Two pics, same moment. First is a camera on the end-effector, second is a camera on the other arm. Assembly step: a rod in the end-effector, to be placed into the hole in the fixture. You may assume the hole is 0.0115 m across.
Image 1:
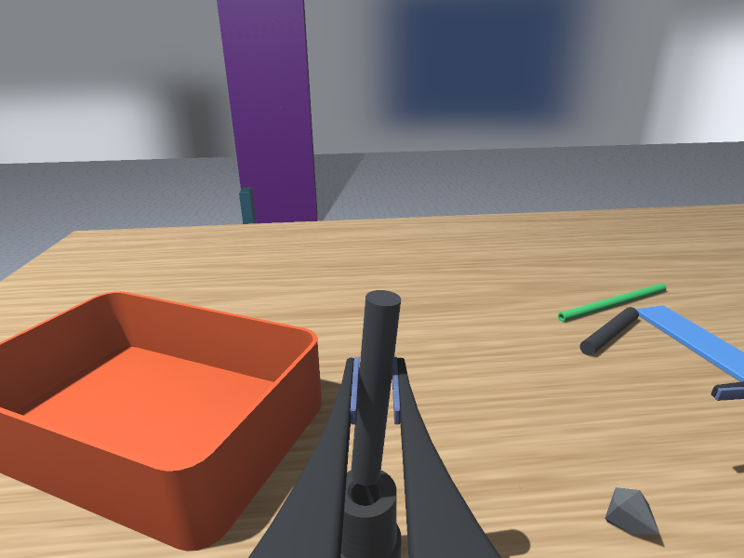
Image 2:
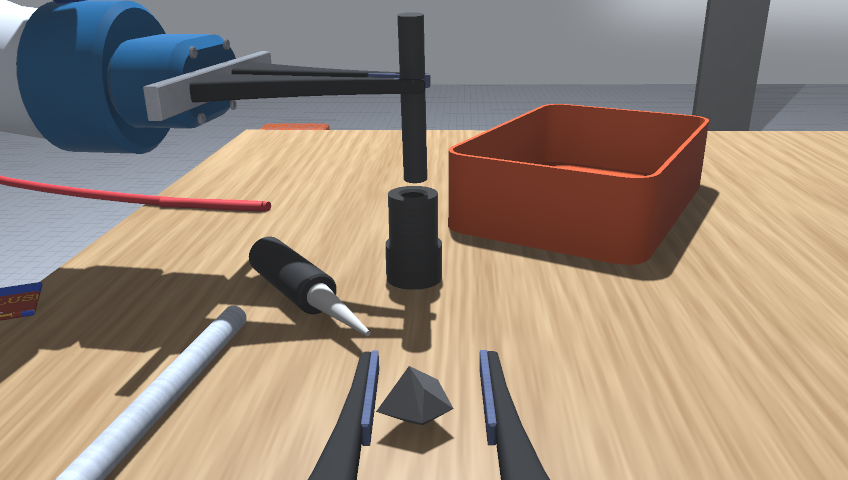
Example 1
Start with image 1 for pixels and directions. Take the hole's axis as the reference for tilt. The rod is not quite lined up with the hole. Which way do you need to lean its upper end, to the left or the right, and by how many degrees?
To the left, 5°
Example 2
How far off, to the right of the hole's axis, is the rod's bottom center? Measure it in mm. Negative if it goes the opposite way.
+0.2
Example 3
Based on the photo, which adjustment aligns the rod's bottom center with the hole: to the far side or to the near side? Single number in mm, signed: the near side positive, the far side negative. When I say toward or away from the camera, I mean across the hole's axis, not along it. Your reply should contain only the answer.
+1.4
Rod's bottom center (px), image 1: (365, 473)
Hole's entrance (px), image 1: (365, 490)
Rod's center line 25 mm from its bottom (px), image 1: (370, 421)
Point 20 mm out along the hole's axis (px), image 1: (364, 450)
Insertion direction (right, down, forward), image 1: [0.01, 0.91, 0.41]
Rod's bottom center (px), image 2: (415, 178)
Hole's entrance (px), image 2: (412, 193)
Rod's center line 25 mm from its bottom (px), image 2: (414, 127)
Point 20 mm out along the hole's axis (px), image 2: (412, 151)
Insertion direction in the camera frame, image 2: [0.01, 0.93, 0.37]
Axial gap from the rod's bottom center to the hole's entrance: 7.2 mm
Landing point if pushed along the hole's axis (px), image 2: (415, 193)
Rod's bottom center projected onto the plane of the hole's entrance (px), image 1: (365, 487)
